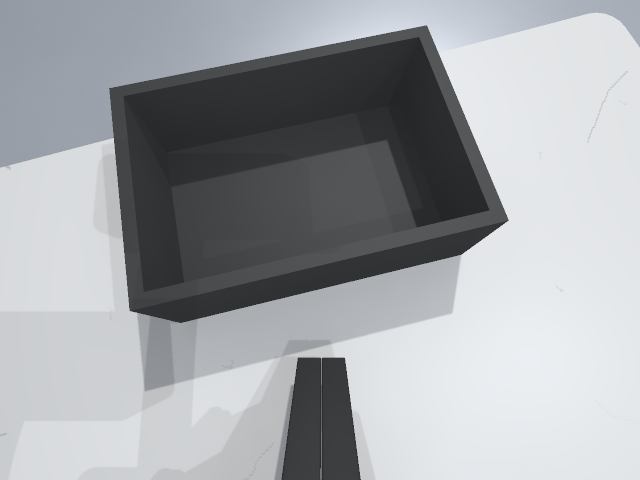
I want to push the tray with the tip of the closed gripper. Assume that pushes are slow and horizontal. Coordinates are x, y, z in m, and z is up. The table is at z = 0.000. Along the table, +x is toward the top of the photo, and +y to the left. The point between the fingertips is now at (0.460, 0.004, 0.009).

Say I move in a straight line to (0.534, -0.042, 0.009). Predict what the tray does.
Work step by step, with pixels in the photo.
The push goes from (321, 373) to (447, 161).
In the photo, it goes mostly up.
The center of mass is at (300, 184). Projected to the push's height, it's at (301, 190).
The push's line passes right of the center of mass.
Pushing up, right of the center of mass, turns it counterclockwise.
Answer: It slides, and turns counterclockwise by about 30° (seen from above).
